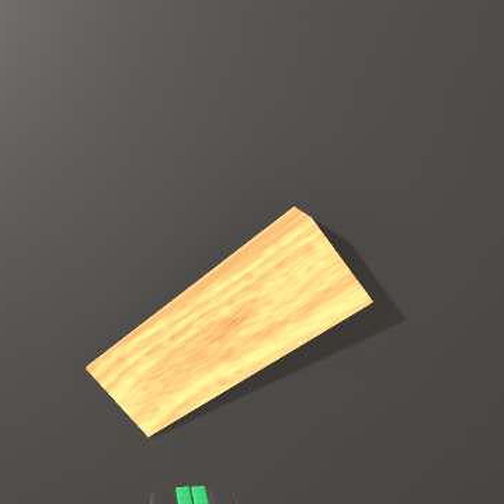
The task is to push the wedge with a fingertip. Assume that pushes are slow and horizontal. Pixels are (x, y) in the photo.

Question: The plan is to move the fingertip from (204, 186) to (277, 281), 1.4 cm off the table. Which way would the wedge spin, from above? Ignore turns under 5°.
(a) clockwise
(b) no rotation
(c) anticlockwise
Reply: a
